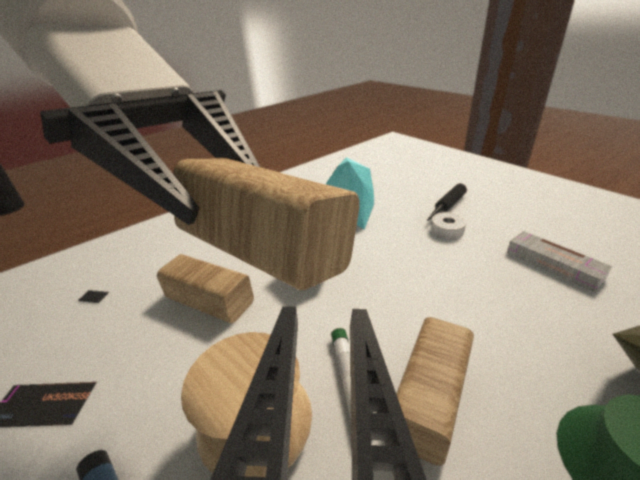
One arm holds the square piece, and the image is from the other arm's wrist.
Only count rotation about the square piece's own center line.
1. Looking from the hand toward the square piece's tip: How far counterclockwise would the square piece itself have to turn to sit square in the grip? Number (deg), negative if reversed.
-12
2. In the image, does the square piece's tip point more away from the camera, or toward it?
toward
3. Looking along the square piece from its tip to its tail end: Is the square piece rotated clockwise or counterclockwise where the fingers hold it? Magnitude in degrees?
clockwise, 12°
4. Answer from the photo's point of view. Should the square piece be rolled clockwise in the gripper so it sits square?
no
